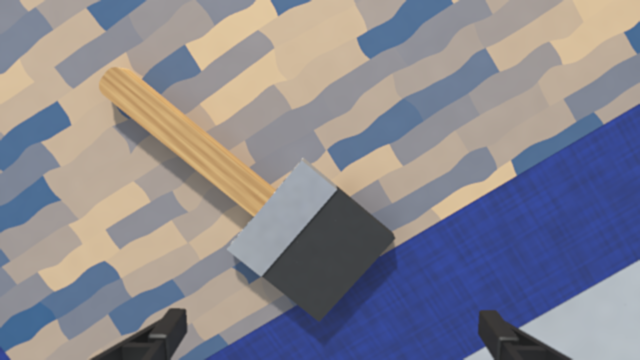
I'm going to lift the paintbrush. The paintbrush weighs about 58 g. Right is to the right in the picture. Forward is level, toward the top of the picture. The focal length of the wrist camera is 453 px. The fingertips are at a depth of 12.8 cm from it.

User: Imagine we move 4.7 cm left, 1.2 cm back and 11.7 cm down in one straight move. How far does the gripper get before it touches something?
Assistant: All the way

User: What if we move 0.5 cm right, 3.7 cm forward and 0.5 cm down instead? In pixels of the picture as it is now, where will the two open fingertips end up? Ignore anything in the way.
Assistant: (203, 188) and (496, 187)

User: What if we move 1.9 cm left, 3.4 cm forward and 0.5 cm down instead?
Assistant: (121, 198) and (412, 198)

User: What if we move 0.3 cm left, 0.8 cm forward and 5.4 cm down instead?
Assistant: (221, 235) and (428, 235)

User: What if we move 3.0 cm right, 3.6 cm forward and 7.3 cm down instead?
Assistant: (305, 160) and (499, 159)

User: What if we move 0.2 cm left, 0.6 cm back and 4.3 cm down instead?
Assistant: (219, 279) and (436, 280)

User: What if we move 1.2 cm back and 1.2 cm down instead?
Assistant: (201, 335) and (462, 337)

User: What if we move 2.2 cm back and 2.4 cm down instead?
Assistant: (212, 346) and (451, 347)
